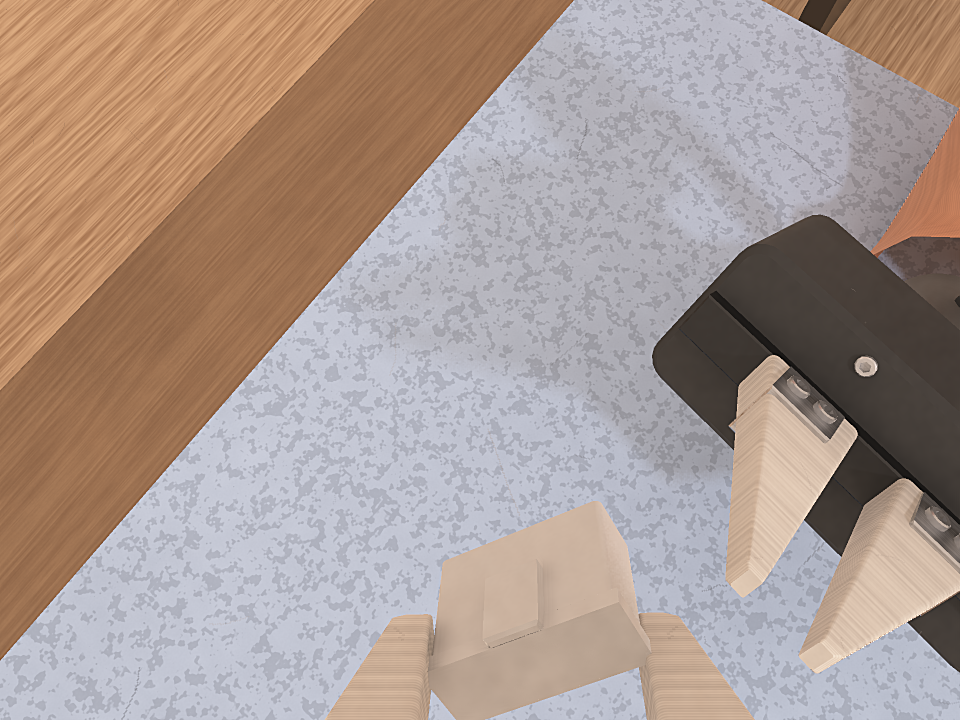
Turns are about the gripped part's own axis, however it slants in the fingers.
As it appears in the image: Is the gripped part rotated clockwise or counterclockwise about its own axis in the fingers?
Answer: Counterclockwise
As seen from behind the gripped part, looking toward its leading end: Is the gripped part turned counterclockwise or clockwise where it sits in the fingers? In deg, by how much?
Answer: Counterclockwise, 26.3°
